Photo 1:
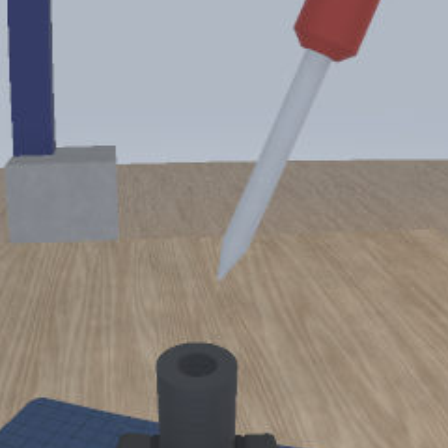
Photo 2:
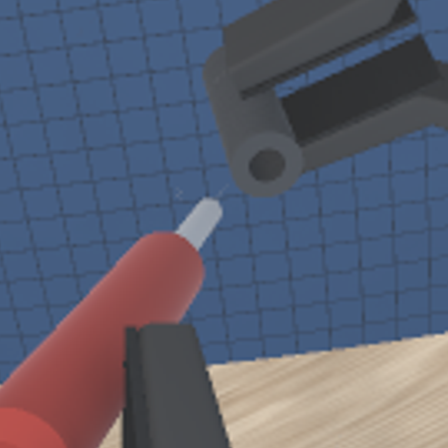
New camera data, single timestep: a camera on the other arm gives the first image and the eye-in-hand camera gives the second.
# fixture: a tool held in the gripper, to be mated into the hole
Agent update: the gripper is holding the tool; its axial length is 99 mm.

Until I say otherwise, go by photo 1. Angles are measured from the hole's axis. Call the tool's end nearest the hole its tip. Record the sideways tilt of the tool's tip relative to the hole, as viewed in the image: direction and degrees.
Left, 22°

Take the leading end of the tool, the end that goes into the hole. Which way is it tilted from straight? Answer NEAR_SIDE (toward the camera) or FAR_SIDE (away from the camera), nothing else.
NEAR_SIDE

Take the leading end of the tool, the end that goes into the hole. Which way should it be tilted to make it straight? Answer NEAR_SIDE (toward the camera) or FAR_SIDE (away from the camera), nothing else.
FAR_SIDE

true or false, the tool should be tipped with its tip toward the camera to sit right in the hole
false

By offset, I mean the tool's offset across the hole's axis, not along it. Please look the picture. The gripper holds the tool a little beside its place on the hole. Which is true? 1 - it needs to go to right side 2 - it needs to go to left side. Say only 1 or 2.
2

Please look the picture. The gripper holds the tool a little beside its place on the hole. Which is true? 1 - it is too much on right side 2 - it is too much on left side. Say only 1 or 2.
1

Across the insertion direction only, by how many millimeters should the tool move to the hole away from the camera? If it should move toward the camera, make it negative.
-9.3 mm

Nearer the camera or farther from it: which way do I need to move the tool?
Nearer the camera.

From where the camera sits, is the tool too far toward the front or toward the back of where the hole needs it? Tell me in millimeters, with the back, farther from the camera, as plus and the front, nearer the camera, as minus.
+9.3 mm
